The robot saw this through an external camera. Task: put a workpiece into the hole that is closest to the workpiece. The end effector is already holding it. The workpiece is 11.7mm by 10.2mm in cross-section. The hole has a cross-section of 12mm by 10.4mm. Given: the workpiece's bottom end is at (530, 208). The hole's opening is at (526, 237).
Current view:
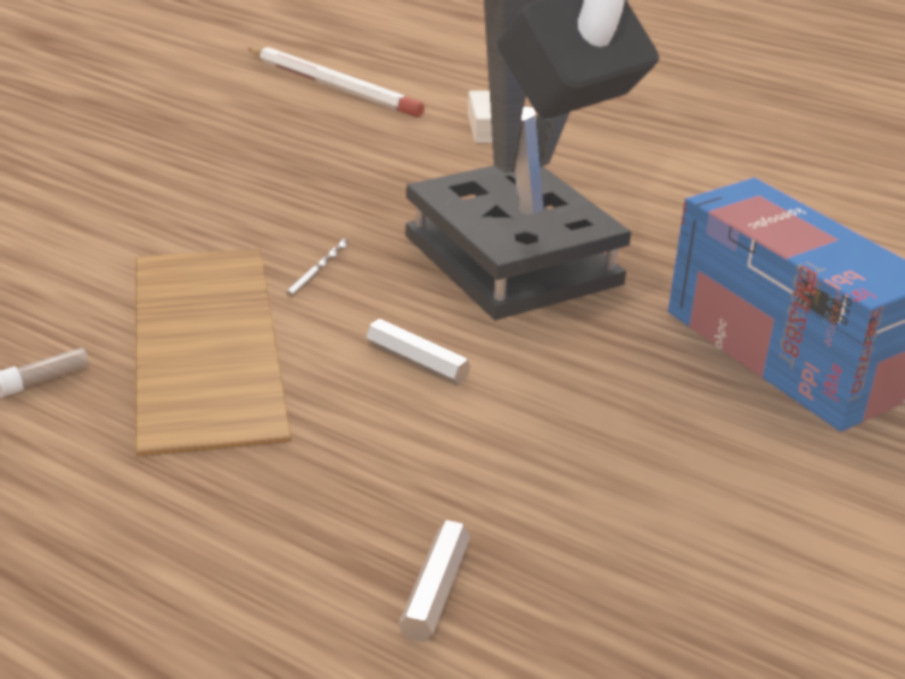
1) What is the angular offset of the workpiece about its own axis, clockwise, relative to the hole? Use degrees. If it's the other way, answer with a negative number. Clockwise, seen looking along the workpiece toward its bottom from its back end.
-8
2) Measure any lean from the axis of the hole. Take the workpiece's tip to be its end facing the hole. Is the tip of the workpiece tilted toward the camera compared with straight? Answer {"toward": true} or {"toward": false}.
{"toward": false}
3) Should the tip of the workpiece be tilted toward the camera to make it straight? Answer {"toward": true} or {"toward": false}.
{"toward": true}
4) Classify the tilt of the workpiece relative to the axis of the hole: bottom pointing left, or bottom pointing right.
right
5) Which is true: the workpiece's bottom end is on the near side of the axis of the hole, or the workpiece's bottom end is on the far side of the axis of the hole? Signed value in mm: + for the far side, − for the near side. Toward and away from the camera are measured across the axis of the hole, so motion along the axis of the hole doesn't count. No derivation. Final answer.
1
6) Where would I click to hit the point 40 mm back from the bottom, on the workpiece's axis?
(523, 128)
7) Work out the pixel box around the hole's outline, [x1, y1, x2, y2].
[514, 231, 538, 244]
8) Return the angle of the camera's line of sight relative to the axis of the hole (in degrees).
61 degrees
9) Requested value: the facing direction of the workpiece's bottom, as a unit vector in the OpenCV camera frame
[0.12, 0.79, 0.60]
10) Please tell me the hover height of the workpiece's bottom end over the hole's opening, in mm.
15 mm
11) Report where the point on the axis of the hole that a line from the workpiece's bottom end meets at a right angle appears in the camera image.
(528, 208)
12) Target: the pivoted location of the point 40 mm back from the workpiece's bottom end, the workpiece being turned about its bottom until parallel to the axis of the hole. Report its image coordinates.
(537, 125)
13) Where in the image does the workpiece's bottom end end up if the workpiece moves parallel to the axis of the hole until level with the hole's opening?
(528, 237)
